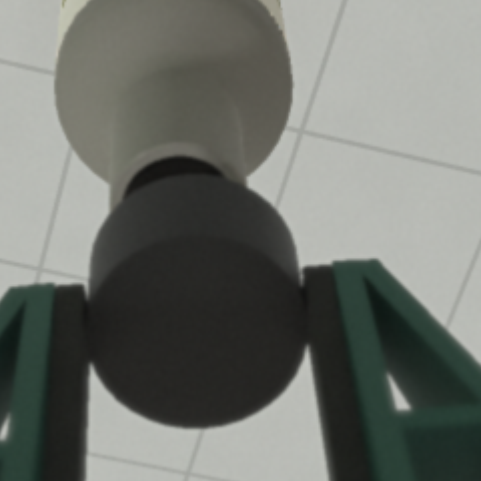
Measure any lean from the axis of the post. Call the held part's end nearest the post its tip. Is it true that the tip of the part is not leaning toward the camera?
Yes
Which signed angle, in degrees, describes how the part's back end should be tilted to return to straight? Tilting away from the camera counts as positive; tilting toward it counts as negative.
+3°
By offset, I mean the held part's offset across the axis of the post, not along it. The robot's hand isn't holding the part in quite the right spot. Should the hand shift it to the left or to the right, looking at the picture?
It should shift it to the left.
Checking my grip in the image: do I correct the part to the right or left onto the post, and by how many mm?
Left, 1.0 mm
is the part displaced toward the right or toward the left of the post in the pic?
toward the right
